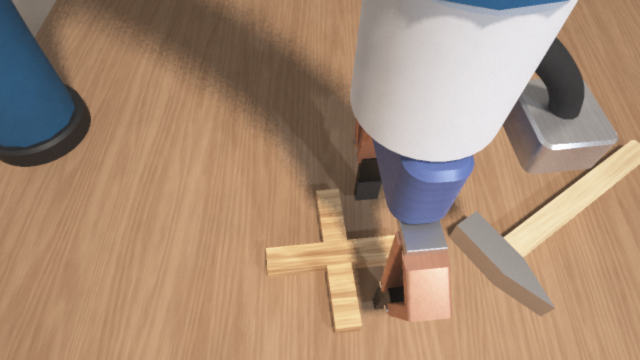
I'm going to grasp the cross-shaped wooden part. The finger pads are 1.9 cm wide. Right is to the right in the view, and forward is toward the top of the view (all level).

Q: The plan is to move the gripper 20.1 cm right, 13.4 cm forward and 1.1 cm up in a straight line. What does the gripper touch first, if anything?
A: The hammer
